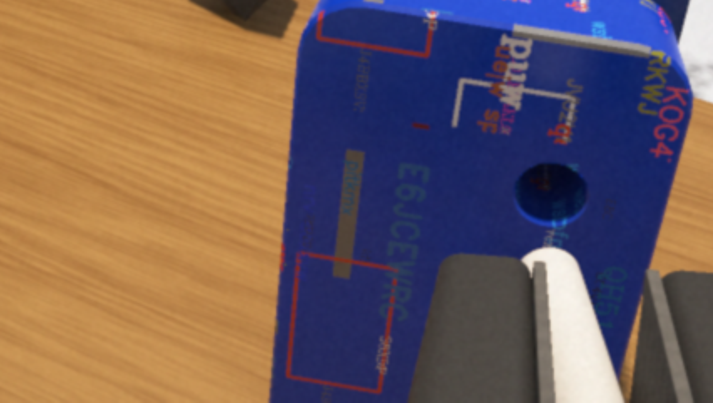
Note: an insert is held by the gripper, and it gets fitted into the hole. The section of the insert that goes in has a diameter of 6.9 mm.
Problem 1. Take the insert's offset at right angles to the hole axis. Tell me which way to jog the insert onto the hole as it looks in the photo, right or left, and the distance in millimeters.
Right, 1 millimeter

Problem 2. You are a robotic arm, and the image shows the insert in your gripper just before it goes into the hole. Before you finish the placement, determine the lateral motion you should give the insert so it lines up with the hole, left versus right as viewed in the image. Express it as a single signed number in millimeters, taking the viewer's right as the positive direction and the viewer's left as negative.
+1 mm

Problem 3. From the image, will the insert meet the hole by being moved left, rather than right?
No

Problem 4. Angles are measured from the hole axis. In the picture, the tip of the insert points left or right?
left

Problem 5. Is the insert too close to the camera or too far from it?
Too close

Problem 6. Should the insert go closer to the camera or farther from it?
Farther

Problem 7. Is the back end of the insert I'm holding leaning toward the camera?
Yes.

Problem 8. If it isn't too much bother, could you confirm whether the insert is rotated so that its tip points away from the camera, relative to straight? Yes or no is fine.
Yes

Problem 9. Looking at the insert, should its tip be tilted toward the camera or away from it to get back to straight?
toward
